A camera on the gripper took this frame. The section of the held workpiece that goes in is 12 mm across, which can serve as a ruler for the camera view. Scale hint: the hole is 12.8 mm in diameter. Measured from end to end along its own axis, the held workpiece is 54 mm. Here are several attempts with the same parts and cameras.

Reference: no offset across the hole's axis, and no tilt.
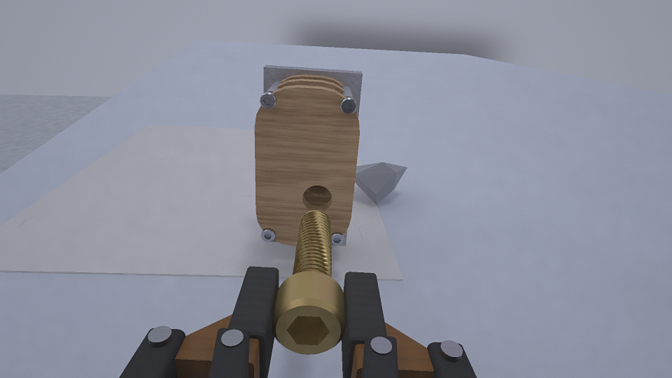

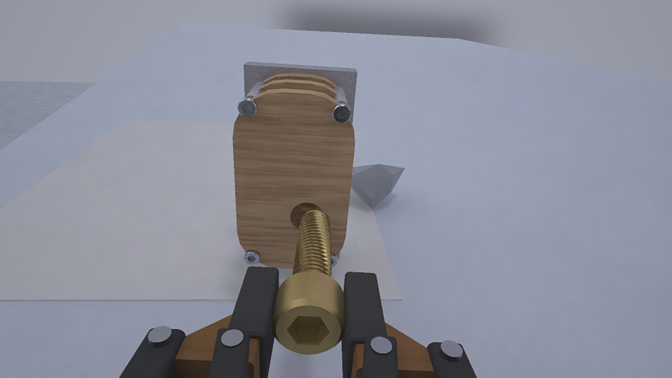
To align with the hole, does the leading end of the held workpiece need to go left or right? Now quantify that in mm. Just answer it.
left, 3 mm

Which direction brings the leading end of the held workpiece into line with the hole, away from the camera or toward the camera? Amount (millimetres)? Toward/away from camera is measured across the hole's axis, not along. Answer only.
toward, 2 mm

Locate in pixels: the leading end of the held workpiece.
(315, 223)

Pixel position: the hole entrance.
(307, 217)

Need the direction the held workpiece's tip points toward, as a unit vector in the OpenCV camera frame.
[0.00, -0.41, 0.91]

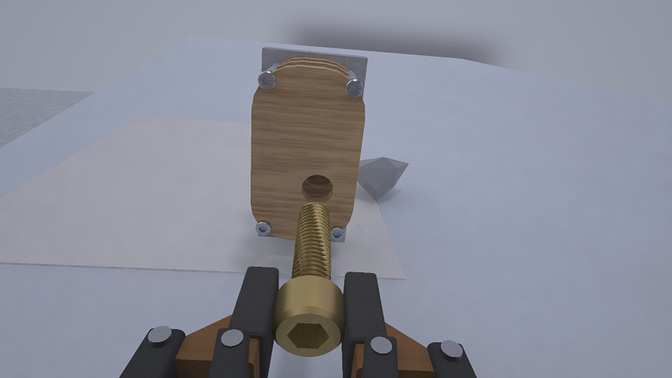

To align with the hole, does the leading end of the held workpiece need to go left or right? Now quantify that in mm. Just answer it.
right, 1 mm

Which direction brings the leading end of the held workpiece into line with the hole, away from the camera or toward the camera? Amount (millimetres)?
toward, 5 mm

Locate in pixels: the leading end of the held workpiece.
(314, 214)

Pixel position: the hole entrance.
(317, 189)

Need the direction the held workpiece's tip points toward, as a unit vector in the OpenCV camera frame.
[-0.01, -0.50, 0.87]

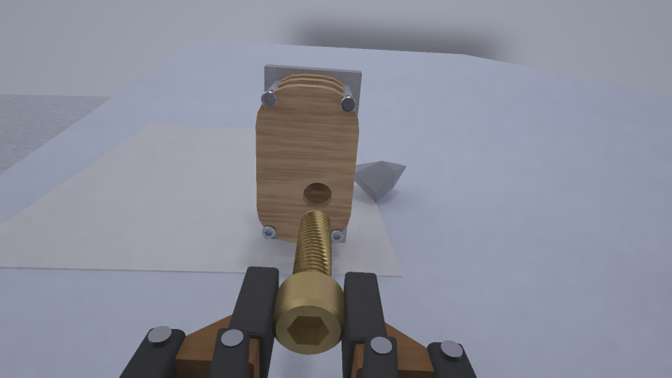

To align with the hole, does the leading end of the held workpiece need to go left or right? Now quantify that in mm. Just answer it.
0 mm

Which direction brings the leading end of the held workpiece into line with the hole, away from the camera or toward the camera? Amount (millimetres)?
0 mm

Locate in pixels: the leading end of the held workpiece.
(315, 223)

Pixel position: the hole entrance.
(317, 196)

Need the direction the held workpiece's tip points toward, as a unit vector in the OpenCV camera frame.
[0.00, -0.41, 0.91]

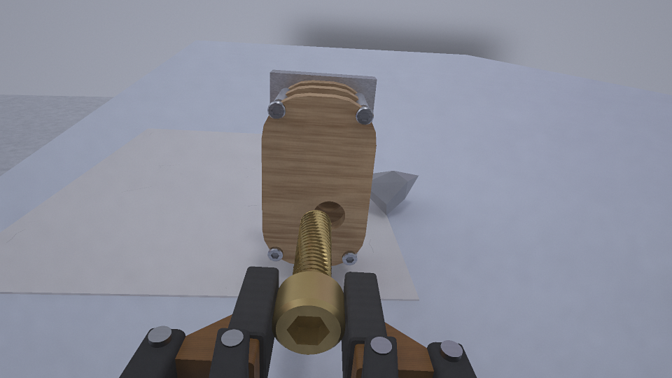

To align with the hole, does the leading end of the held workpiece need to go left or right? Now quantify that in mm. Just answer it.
right, 5 mm

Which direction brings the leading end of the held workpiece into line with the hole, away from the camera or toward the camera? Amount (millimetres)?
0 mm

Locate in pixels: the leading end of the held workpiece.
(315, 223)

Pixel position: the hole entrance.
(329, 215)

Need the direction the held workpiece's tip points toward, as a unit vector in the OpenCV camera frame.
[0.00, -0.41, 0.91]

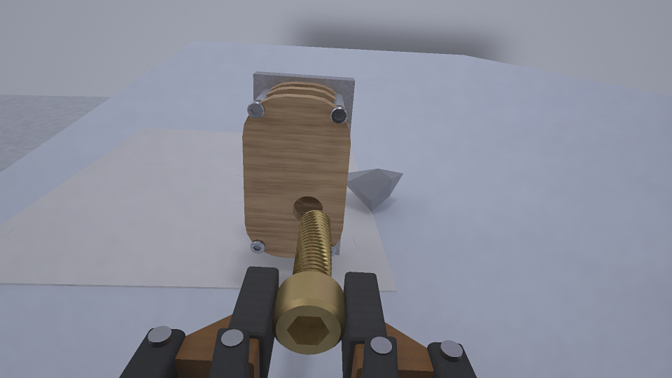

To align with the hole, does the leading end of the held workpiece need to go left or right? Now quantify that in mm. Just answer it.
left, 4 mm

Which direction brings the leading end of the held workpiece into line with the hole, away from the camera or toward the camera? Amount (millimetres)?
away, 3 mm

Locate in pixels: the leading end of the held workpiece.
(315, 223)

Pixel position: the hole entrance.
(307, 210)

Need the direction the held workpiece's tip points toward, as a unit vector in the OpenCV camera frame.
[0.00, -0.41, 0.91]
